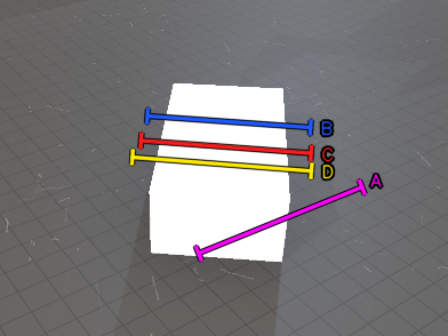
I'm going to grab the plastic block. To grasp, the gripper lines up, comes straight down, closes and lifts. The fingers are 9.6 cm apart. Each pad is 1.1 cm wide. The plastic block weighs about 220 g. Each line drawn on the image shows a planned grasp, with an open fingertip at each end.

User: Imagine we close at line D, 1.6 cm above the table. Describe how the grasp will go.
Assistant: It's held firmly, and lifts cleanly.
